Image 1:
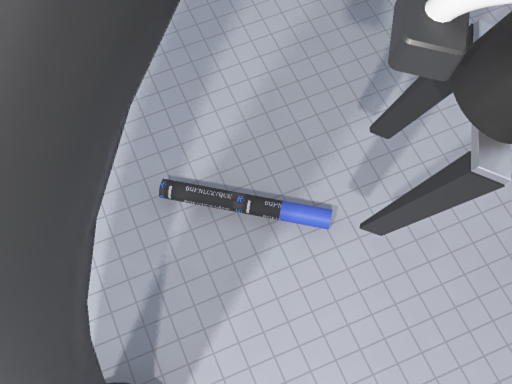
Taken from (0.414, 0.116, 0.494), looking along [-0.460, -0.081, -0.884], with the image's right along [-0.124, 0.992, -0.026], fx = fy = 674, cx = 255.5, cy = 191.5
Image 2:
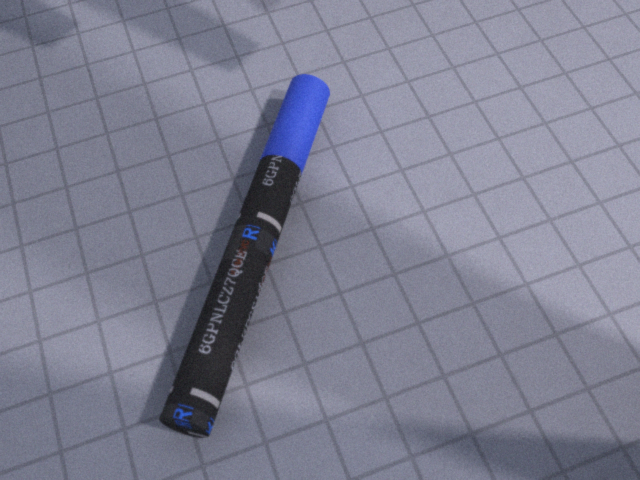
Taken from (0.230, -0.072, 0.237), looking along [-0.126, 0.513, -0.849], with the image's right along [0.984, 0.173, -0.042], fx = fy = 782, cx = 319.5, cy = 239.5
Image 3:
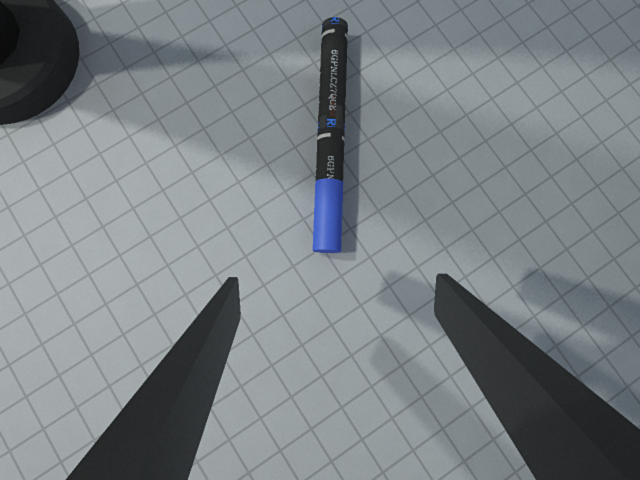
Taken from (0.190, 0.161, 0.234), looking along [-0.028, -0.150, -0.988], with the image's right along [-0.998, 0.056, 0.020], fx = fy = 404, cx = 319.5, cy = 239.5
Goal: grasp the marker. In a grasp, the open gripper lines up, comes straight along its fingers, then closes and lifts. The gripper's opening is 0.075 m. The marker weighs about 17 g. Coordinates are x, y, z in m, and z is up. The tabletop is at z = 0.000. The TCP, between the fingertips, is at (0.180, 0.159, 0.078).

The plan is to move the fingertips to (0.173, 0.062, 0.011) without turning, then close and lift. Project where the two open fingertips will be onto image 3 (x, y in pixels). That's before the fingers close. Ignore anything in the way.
(267, 129) and (395, 128)

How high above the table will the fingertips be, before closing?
0.011 m

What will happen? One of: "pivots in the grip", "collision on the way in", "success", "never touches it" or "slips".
success
